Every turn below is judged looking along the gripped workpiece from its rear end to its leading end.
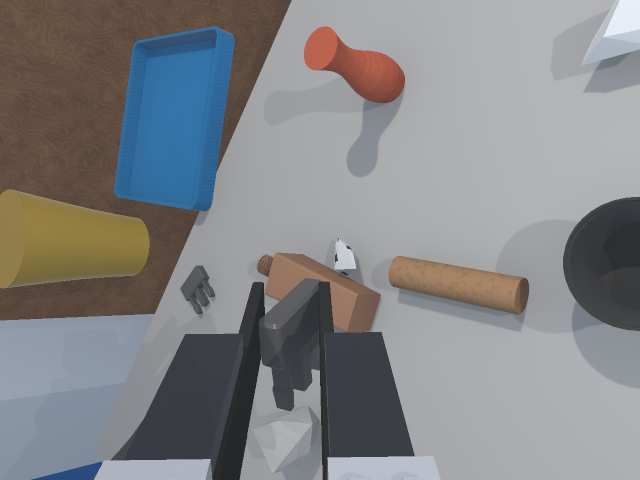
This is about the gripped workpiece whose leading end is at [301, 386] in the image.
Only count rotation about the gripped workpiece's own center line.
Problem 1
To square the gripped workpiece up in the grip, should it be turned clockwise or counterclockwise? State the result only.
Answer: Counterclockwise
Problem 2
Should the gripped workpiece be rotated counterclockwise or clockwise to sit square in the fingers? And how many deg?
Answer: Counterclockwise, 27°
